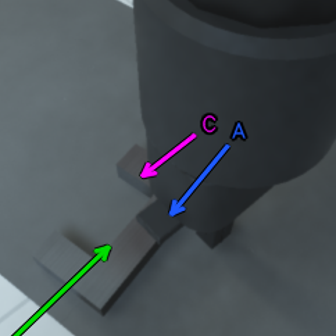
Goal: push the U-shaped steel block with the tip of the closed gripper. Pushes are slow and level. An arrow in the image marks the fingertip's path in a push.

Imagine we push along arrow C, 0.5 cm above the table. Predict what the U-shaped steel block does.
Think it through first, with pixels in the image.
The push goes from (194, 135) to (142, 175).
In the image, it goes mostly left.
The center of mass is at (127, 229).
The push's line passes above the center of mass.
Pushing left, above the center of mass, turns it counterclockwise.
Answer: It slides, and turns counterclockwise by about 5° (seen from above).
